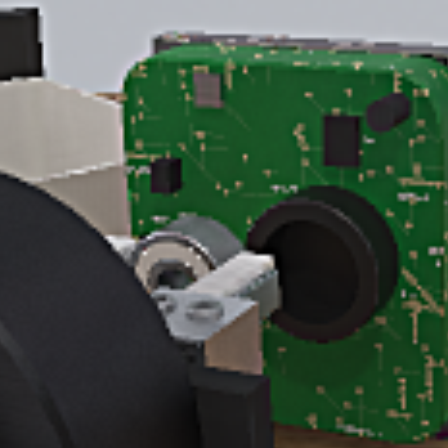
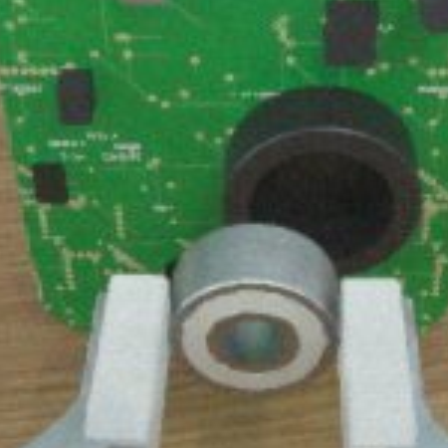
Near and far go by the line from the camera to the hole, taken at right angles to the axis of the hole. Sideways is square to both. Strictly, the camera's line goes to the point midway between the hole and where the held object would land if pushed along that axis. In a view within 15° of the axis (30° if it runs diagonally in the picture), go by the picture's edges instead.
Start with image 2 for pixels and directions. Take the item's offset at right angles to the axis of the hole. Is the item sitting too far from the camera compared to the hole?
No

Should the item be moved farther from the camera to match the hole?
Yes

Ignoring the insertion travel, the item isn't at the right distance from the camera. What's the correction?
Move it farther from the camera.

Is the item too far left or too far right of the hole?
left
